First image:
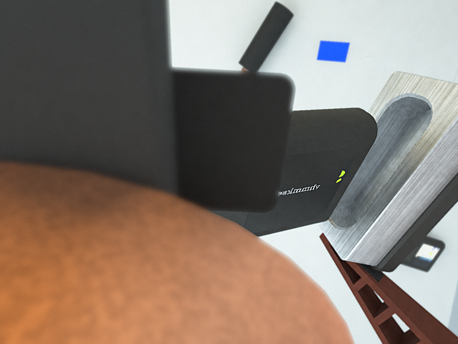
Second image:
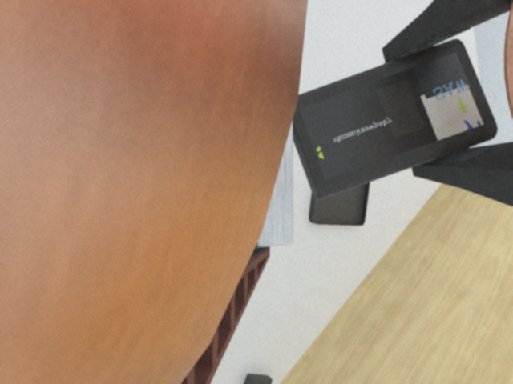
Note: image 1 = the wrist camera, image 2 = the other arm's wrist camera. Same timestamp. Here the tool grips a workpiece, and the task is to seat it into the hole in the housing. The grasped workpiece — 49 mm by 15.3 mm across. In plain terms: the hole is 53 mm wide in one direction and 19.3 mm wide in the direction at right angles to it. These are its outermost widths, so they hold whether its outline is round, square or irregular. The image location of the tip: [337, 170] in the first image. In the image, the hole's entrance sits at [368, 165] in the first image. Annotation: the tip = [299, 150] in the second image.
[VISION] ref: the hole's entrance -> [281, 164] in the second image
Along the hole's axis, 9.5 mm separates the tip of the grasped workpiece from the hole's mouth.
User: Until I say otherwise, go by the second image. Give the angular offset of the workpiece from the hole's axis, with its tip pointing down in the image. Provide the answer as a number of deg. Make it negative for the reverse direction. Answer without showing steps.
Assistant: 19

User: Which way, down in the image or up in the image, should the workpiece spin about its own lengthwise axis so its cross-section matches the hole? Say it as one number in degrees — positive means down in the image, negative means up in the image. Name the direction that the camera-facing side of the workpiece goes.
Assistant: 10

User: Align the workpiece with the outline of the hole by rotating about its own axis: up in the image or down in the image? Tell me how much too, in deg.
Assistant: Down, 10 deg

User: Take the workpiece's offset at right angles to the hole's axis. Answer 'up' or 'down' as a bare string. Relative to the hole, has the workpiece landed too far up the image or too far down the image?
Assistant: up

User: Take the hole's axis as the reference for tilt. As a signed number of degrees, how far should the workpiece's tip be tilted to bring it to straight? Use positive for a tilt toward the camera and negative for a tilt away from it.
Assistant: +12°

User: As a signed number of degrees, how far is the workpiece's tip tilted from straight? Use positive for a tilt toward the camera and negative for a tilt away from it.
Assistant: -12°

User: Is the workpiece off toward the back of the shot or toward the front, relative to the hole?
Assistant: Toward the back

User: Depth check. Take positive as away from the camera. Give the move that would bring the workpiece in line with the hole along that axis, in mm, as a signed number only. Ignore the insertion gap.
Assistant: -2.0

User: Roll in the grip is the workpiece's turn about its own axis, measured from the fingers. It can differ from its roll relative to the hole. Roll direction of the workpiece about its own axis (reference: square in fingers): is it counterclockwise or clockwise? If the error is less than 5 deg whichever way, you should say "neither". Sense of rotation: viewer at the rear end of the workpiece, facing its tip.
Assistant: Clockwise
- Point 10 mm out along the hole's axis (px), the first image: [348, 158]
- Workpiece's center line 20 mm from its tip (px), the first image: [291, 177]
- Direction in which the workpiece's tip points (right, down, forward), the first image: [0.93, -0.12, 0.34]
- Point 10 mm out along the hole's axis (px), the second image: [301, 164]
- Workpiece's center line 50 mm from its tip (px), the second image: [401, 114]
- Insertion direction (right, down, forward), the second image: [-0.98, 0.04, -0.21]
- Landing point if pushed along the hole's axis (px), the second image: [279, 151]
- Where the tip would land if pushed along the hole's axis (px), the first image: [356, 177]
